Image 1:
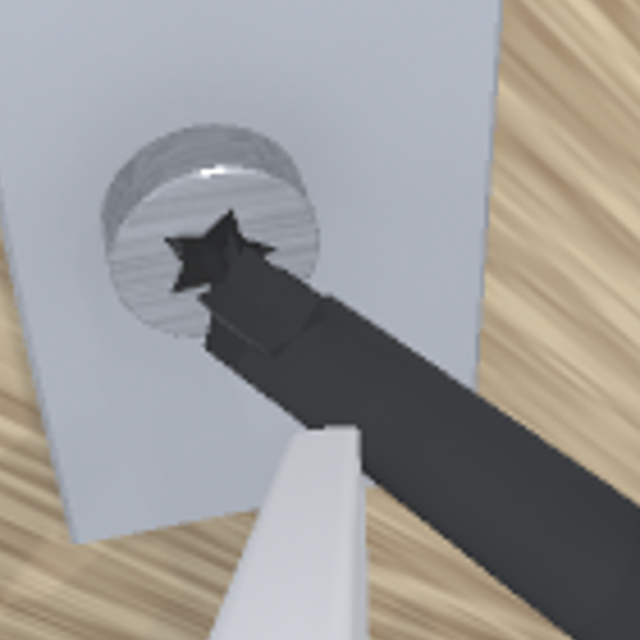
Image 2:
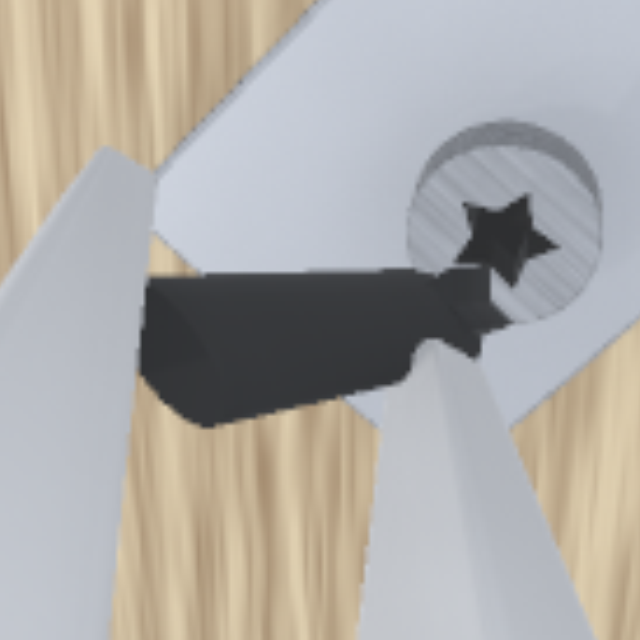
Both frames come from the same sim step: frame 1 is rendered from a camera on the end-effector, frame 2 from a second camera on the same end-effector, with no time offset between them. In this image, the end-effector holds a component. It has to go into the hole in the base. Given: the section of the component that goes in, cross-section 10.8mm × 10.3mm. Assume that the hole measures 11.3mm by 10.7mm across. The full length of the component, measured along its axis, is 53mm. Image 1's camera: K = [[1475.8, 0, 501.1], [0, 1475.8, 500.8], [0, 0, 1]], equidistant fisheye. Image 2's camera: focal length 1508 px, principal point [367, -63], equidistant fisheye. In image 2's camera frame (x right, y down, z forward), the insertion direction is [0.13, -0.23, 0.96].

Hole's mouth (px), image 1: [216, 258]
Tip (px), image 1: [235, 296]
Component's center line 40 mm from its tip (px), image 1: [562, 537]
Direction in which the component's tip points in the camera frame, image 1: [-0.74, -0.55, 0.39]
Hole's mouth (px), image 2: [503, 239]
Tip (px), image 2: [466, 312]
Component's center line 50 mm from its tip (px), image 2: [191, 347]
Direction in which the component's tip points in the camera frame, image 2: [0.46, 0.16, 0.87]
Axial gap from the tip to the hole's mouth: 12 mm
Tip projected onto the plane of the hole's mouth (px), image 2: [474, 264]
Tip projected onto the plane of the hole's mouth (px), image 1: [215, 223]
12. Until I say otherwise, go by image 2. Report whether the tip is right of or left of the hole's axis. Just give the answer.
Left
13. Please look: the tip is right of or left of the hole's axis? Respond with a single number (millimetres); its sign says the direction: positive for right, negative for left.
-3
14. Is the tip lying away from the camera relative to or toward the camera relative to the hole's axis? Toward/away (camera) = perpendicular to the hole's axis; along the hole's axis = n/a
Away
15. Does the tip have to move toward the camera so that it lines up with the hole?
Yes
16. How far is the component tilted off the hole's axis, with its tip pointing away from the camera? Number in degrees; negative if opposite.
21
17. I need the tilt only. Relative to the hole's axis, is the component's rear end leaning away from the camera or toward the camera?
Toward
